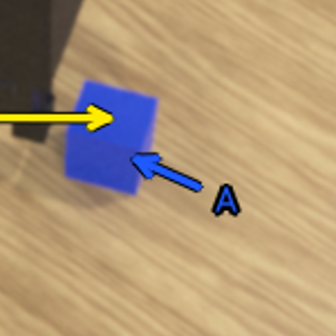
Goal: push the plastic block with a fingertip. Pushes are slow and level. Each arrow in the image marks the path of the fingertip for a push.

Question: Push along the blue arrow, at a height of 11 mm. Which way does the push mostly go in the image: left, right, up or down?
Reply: left

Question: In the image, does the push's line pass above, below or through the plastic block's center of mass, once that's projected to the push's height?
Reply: Through it

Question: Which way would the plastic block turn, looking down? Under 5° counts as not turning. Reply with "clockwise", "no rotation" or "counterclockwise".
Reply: no rotation
